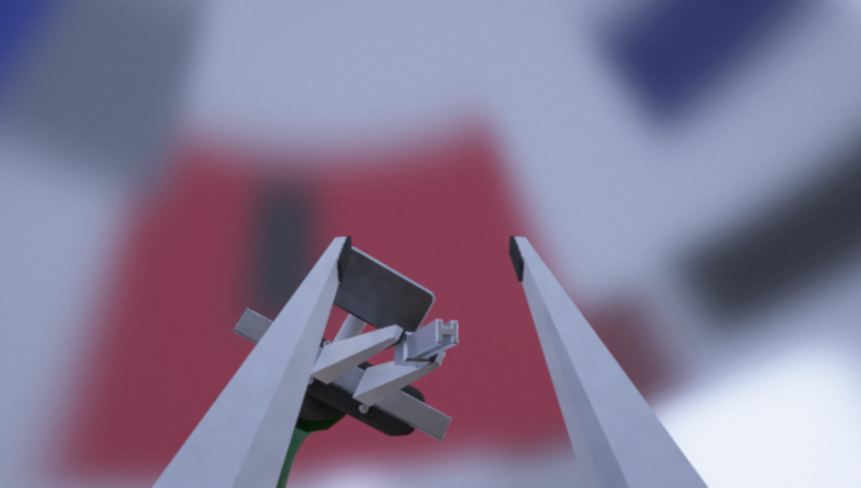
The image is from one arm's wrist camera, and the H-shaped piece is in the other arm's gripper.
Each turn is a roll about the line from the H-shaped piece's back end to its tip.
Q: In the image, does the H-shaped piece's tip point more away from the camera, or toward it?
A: Toward

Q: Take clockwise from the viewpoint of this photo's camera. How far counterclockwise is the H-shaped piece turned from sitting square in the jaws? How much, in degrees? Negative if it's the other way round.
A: 25.2

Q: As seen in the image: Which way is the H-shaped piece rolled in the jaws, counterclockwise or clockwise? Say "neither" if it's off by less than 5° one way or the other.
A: Counterclockwise

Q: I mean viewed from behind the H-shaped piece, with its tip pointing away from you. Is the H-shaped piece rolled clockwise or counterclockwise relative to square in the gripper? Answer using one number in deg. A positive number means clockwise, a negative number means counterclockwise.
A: 25.2
